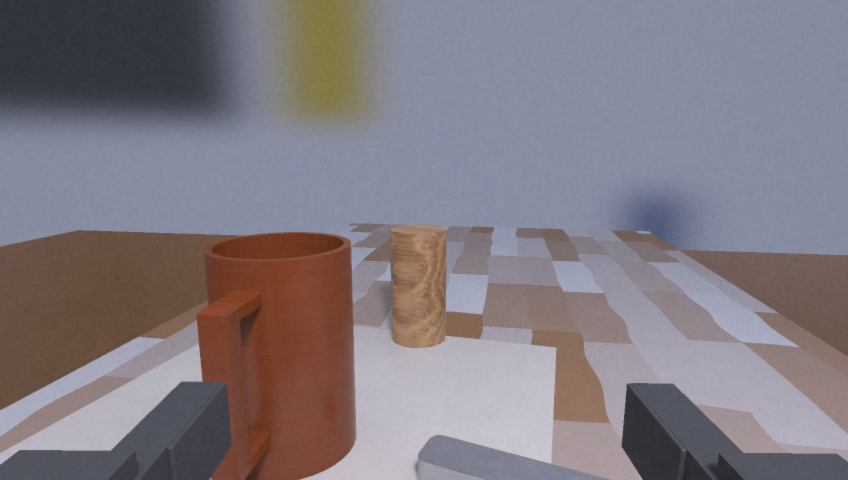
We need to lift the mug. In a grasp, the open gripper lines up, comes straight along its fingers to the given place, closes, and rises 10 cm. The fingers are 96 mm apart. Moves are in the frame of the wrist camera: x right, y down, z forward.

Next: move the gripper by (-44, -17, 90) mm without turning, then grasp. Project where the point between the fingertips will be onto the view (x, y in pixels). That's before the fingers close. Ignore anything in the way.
(321, 300)

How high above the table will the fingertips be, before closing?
87 mm

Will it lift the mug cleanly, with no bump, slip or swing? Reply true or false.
true

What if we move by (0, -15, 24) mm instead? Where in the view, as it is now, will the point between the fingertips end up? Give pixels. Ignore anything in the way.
(425, 334)
